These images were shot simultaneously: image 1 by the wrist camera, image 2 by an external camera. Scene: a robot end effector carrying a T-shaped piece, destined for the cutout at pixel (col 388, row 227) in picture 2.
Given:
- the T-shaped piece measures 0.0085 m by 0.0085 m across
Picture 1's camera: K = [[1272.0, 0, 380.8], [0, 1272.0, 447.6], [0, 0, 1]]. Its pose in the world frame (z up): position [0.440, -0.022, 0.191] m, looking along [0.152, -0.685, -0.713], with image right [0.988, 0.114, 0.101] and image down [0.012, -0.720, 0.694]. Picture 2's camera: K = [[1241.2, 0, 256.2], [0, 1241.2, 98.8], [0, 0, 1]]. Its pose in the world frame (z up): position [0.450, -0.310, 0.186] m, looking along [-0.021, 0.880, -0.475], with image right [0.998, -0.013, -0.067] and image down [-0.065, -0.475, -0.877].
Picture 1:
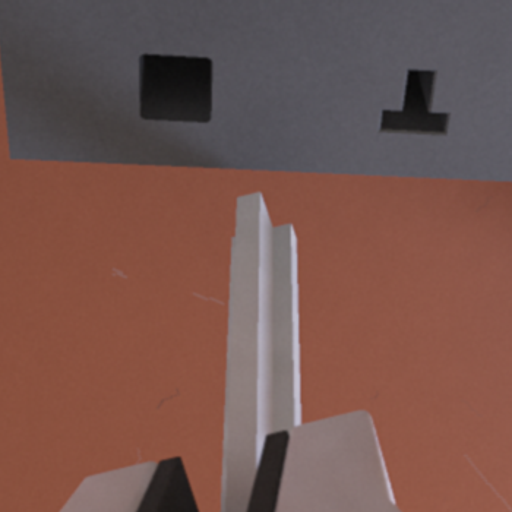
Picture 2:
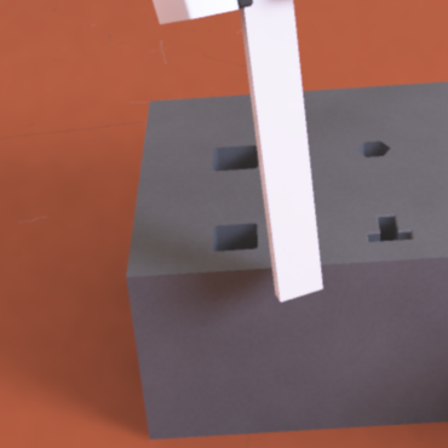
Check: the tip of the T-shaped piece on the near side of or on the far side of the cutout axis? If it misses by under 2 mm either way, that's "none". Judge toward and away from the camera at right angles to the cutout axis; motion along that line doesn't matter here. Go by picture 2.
Near side
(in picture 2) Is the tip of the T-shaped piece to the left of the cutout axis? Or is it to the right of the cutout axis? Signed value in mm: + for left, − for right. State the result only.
18.9
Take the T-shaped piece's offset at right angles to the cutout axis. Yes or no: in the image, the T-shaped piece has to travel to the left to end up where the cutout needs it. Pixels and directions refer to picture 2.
No
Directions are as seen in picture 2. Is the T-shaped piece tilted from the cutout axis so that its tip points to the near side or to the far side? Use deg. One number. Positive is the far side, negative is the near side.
-0.8
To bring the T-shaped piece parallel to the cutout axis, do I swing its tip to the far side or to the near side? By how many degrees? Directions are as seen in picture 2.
Far side, 0.8 degrees
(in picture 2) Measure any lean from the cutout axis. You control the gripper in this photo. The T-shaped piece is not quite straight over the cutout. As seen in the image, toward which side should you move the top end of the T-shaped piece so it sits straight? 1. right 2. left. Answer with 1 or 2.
1
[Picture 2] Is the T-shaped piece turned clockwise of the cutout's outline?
No.
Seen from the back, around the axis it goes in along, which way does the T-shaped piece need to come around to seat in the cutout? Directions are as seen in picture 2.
Clockwise
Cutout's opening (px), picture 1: (417, 102)
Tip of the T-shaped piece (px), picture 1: (257, 220)
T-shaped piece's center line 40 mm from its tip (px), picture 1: (254, 414)
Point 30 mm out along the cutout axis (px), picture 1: (449, 234)
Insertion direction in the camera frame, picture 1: [-0.10, -0.69, 0.71]
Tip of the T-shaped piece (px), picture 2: (293, 283)
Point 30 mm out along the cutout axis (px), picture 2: (385, 96)
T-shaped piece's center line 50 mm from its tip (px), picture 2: (265, 44)
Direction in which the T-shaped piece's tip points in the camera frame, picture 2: [0.11, 0.88, 0.46]
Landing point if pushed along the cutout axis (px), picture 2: (293, 288)
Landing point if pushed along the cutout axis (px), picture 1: (257, 215)
